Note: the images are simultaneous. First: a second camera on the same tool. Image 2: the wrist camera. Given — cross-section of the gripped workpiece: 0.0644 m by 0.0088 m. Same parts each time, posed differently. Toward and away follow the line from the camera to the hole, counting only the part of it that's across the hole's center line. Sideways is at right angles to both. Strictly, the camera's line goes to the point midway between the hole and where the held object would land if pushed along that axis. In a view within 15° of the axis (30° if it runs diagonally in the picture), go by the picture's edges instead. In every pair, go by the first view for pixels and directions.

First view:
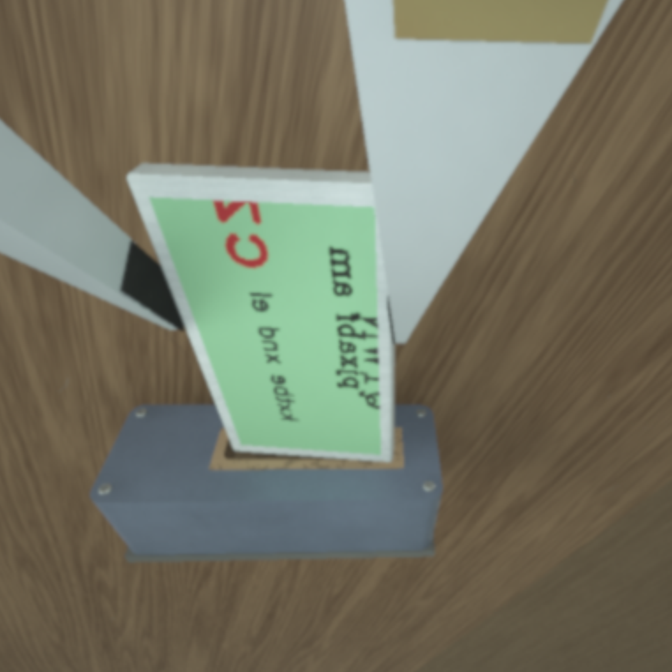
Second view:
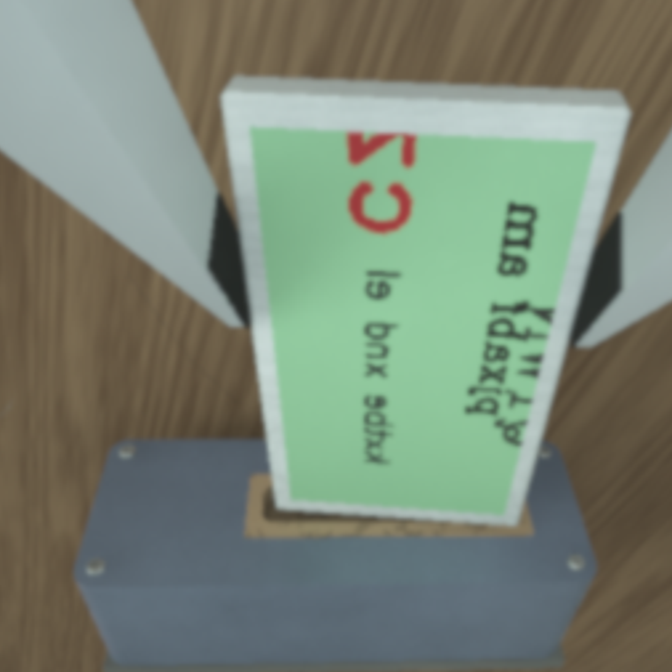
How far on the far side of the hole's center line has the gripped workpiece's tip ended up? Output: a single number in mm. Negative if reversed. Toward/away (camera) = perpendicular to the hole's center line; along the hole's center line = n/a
-2.4
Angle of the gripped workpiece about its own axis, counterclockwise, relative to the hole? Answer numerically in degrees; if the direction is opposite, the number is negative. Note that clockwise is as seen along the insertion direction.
-7.0
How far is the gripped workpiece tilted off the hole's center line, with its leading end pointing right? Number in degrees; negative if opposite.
2.0

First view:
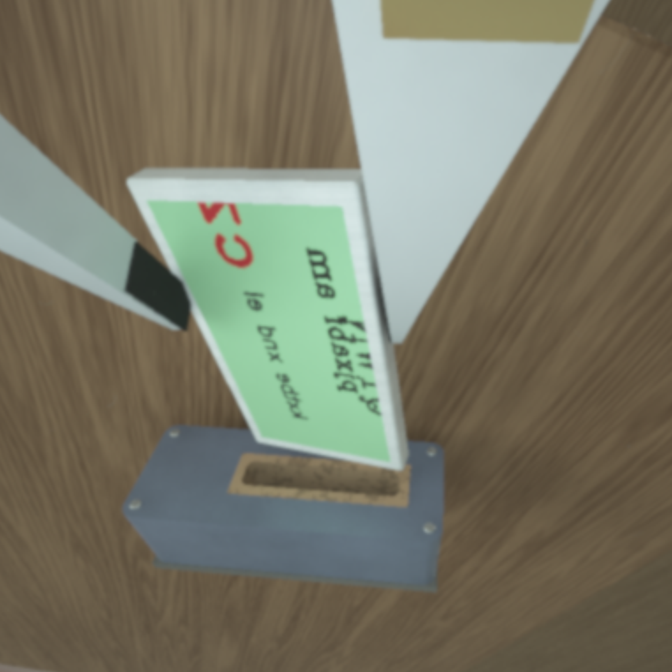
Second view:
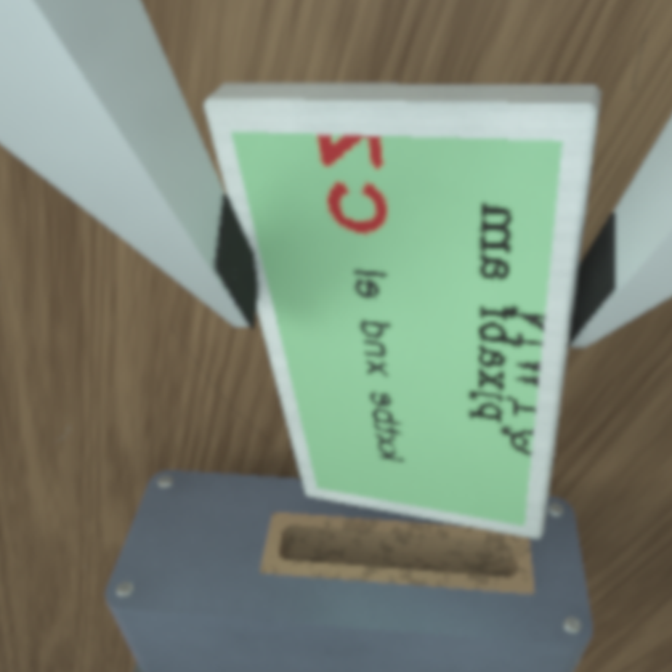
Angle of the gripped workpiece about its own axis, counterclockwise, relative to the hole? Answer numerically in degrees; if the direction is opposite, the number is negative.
-12.7
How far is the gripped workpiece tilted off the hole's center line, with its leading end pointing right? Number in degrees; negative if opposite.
6.2

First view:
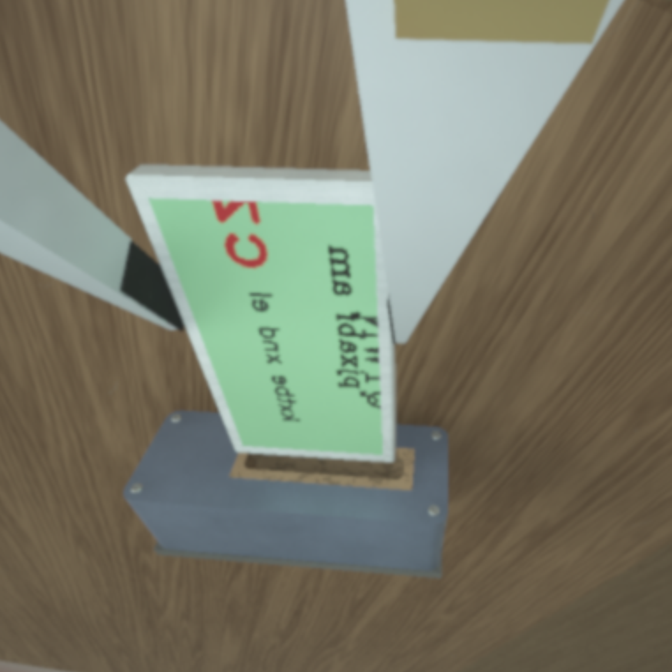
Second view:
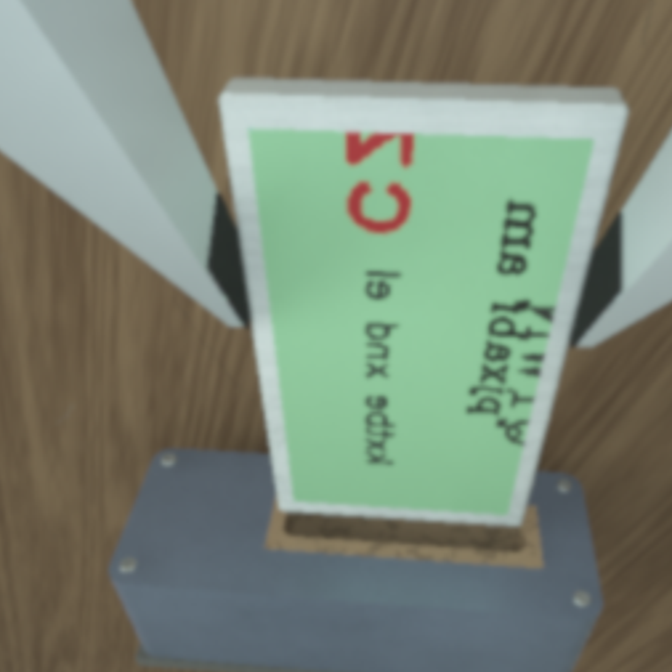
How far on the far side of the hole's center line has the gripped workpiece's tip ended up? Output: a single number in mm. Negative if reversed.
-2.1
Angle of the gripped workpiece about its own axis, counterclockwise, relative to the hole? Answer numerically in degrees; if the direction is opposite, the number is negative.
0.0
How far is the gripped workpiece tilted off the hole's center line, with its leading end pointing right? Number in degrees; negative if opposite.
0.3
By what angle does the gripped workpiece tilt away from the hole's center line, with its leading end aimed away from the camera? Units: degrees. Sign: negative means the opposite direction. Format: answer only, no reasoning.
-0.2

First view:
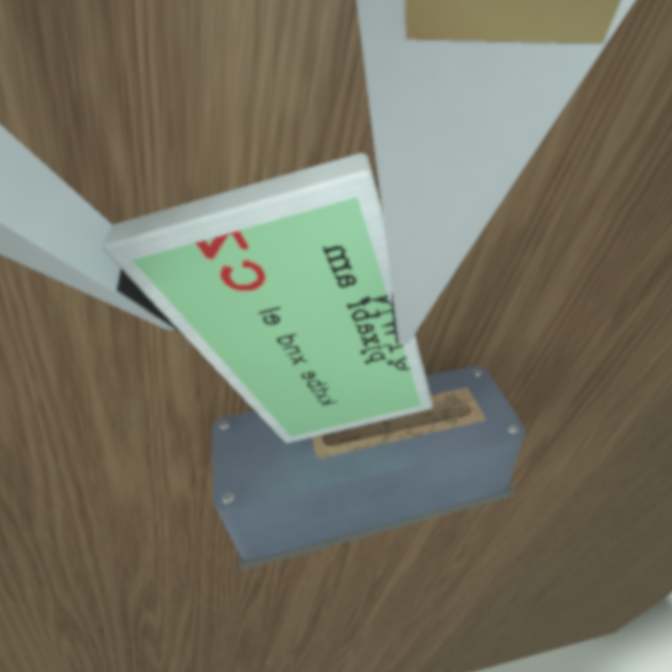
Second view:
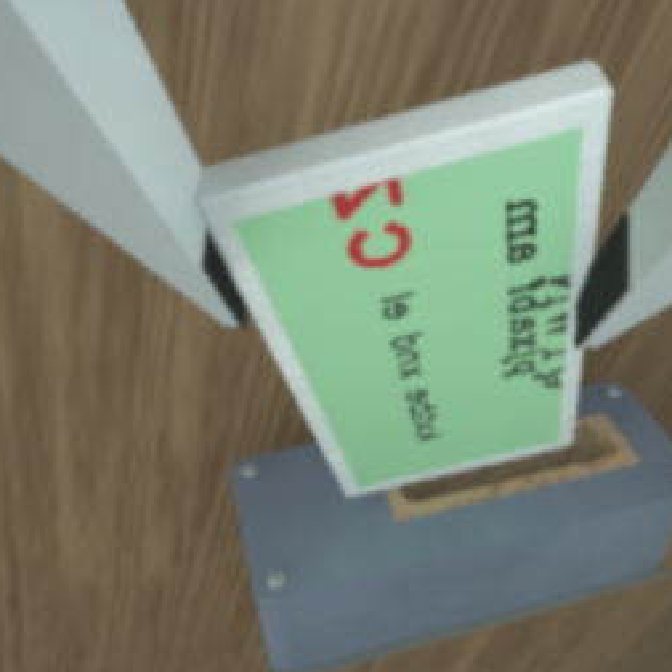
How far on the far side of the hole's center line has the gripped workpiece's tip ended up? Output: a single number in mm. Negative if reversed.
-5.2
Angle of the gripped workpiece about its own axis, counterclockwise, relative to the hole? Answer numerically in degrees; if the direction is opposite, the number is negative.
-9.1
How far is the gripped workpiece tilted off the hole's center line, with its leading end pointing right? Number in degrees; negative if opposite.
12.4
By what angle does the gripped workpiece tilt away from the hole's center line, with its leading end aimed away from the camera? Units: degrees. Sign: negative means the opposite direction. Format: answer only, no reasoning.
12.7

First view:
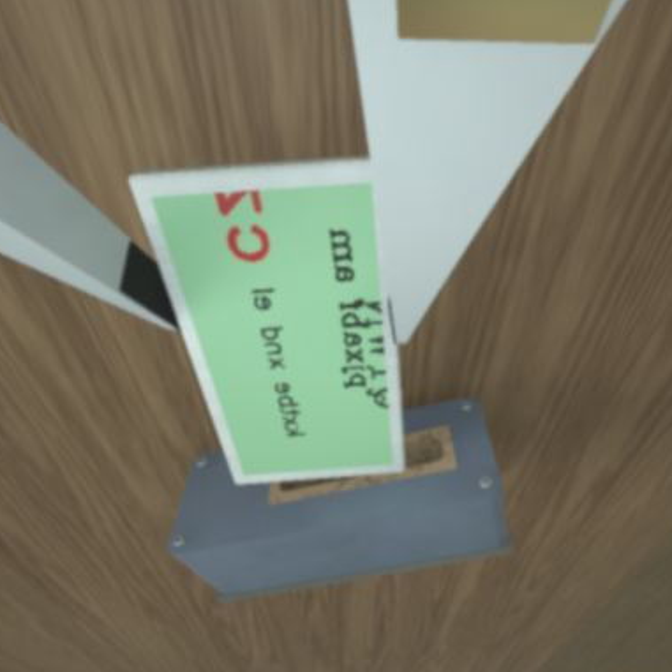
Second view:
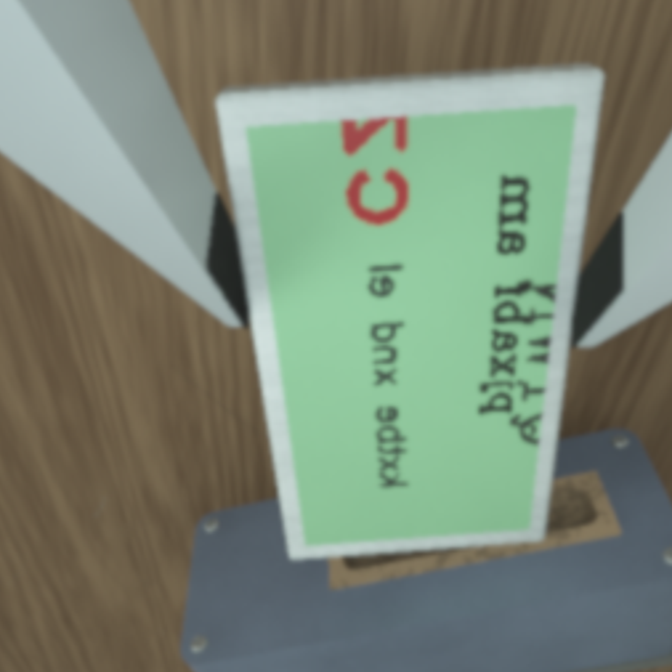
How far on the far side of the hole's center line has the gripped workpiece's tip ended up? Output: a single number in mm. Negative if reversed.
-0.8
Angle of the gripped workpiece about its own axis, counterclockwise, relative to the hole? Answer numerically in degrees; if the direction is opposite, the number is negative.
0.1
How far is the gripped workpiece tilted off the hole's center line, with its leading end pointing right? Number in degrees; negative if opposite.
-13.8
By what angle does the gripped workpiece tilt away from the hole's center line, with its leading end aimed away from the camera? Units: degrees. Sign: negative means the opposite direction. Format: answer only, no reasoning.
-5.4
